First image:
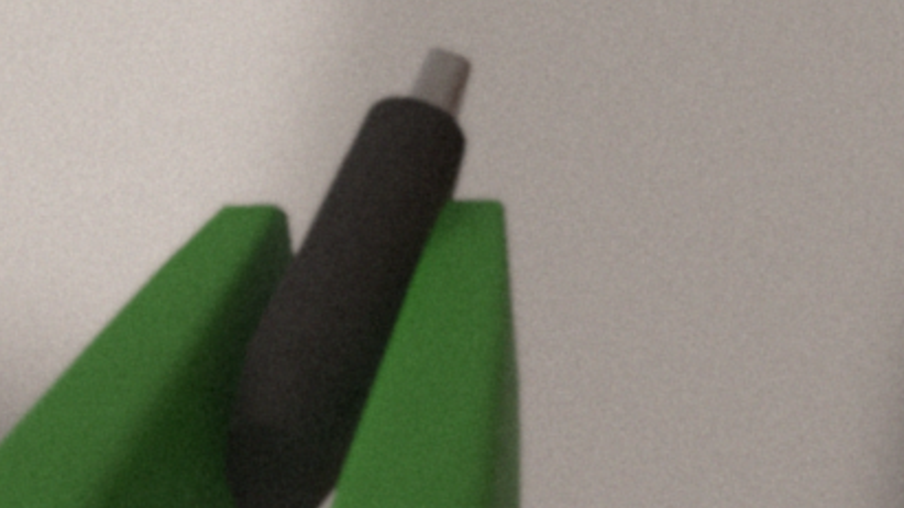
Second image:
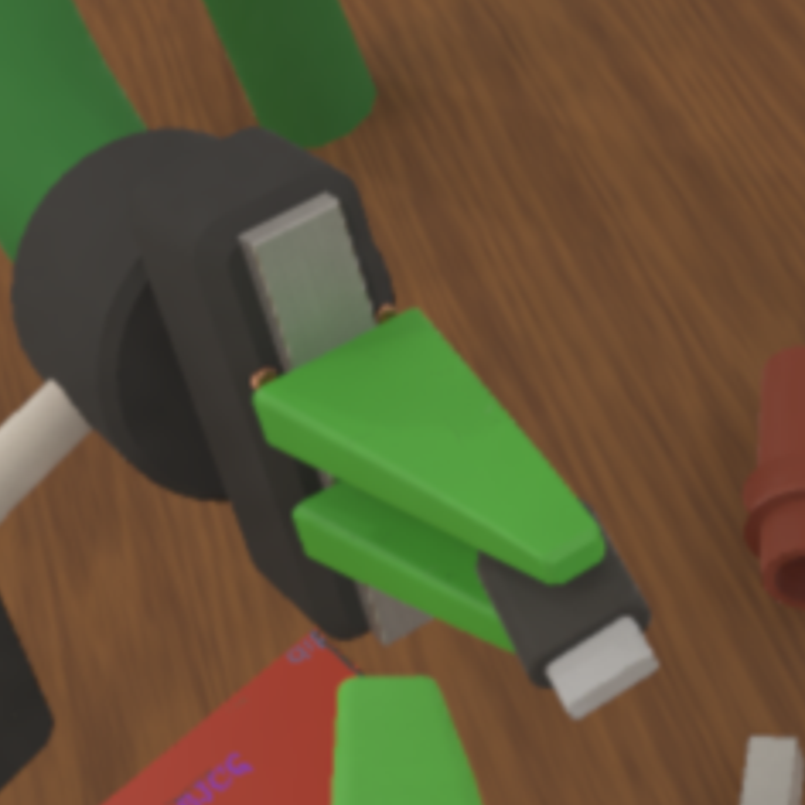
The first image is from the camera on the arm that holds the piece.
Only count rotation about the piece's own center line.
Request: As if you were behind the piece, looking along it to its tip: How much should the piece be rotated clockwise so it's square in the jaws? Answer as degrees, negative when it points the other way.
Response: -16

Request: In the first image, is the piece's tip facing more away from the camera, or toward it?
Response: away

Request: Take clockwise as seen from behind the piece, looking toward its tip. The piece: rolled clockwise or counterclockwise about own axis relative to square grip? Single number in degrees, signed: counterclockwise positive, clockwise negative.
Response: -16

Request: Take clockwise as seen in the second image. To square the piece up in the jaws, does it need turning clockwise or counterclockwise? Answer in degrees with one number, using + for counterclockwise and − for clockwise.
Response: -16

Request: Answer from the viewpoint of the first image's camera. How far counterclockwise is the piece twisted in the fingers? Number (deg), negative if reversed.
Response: -16
